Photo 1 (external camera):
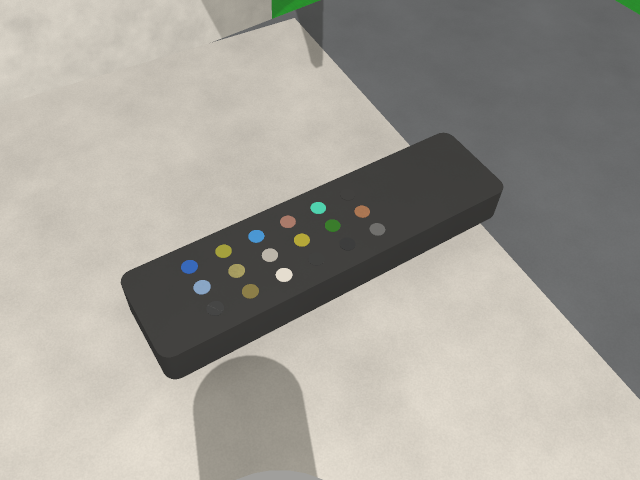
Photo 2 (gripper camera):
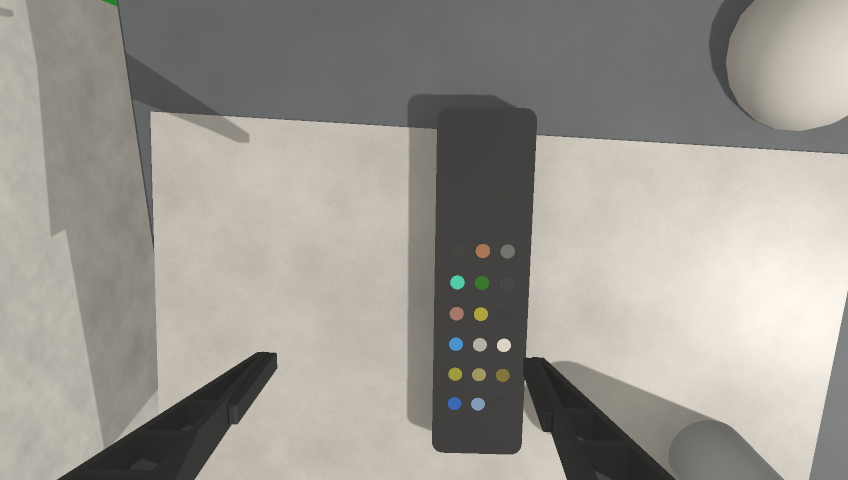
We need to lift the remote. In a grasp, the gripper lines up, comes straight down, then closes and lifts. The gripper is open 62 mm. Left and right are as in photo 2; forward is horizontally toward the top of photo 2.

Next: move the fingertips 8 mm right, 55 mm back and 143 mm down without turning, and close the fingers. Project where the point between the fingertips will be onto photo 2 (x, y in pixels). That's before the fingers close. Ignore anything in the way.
(435, 354)

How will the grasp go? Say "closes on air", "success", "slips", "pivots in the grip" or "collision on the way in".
collision on the way in
